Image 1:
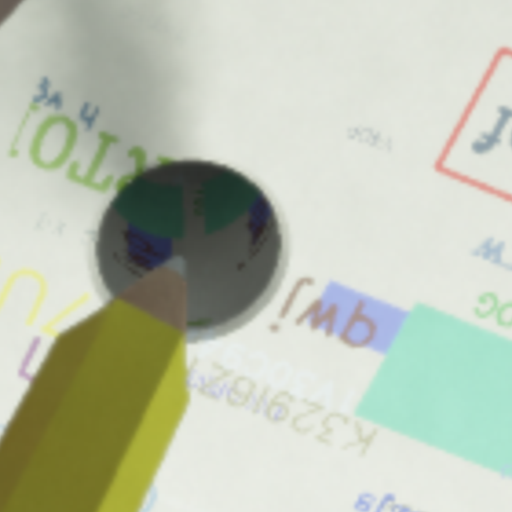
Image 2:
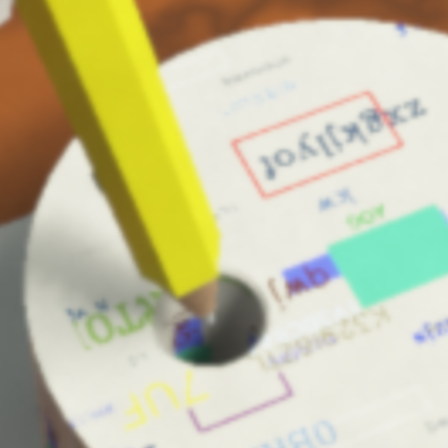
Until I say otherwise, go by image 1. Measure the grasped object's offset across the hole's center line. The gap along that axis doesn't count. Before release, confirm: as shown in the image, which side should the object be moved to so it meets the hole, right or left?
Right
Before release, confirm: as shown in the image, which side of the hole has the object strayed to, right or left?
Left
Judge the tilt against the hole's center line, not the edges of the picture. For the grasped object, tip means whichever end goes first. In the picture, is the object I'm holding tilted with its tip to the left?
No
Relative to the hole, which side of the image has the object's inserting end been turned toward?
Right
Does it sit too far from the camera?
Yes.
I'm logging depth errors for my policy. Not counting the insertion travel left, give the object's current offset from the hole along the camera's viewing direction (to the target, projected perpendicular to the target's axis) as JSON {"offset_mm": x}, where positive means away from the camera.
{"offset_mm": 1}
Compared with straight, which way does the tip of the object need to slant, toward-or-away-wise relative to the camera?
Toward the camera
